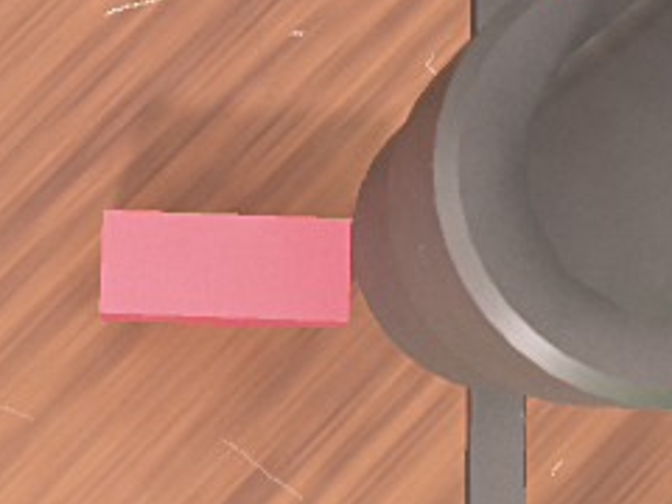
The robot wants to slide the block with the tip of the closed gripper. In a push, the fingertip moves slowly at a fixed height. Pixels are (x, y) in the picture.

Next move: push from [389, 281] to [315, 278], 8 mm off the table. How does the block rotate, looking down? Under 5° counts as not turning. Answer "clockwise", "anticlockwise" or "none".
none

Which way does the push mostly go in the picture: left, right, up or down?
left
